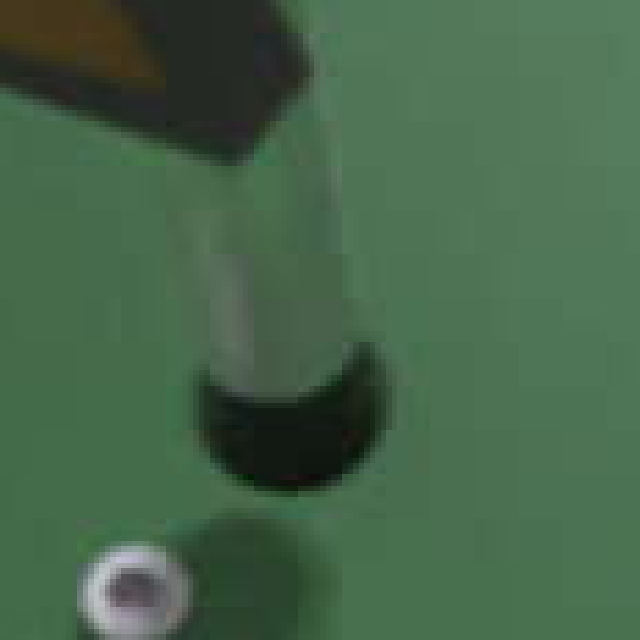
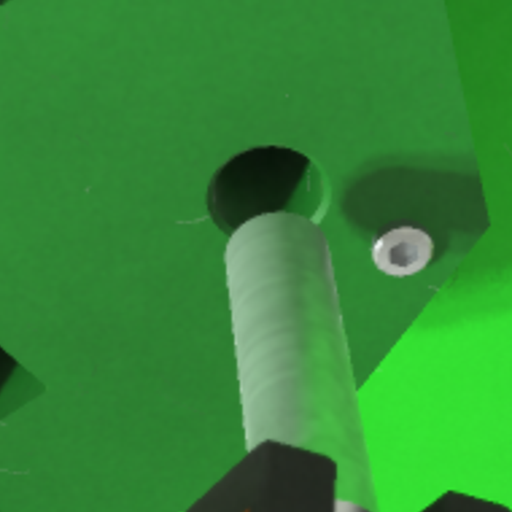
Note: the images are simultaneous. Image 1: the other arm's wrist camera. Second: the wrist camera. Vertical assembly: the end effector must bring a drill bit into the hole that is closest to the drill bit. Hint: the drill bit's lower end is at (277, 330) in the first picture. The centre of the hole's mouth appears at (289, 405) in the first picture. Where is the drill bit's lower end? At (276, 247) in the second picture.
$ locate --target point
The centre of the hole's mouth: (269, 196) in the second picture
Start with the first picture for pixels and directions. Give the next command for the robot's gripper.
It's lined up and straight, so guide it straight in.
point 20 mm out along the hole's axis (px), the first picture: (244, 208)
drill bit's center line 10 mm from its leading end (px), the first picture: (254, 228)
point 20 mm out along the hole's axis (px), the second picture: (291, 340)
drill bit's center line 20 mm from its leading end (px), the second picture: (300, 405)
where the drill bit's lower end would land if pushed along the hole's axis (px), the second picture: (267, 193)
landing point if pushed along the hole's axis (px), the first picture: (293, 404)
